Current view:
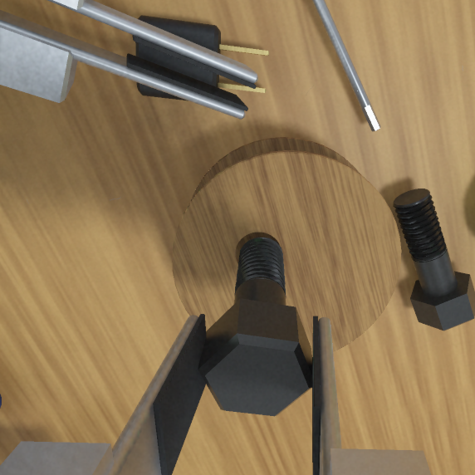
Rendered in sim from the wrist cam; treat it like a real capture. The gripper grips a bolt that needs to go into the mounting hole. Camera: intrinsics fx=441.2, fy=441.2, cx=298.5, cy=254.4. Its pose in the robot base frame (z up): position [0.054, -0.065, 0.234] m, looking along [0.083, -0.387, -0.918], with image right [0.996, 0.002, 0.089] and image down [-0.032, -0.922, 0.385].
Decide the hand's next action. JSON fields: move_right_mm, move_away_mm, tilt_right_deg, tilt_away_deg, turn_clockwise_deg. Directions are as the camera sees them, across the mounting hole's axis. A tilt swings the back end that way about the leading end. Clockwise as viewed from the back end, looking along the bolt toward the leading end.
{"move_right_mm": -1.0, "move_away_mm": 0.5, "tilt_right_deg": 1, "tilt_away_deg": -7, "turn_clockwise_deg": 0}

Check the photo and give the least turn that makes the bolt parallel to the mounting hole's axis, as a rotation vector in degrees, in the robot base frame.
[-7, 2, 0]

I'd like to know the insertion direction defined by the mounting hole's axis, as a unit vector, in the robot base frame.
[0.00, 0.00, -1.00]

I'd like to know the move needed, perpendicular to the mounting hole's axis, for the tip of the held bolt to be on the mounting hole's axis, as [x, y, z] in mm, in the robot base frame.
[-1.0, -0.5, 0.0]

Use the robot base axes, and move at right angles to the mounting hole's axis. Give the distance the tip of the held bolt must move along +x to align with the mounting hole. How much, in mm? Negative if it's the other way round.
-1.0

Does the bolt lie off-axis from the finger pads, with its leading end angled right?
No
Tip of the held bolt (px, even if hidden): (261, 255)
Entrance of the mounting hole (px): (258, 253)
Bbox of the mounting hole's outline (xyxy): [235, 232, 281, 274]
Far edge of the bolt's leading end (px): (261, 272)
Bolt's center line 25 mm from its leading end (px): (260, 295)
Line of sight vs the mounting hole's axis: 23°
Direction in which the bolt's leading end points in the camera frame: [-0.06, -0.49, 0.87]
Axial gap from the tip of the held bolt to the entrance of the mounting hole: 2.8 mm
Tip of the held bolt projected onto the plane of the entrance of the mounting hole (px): (261, 252)
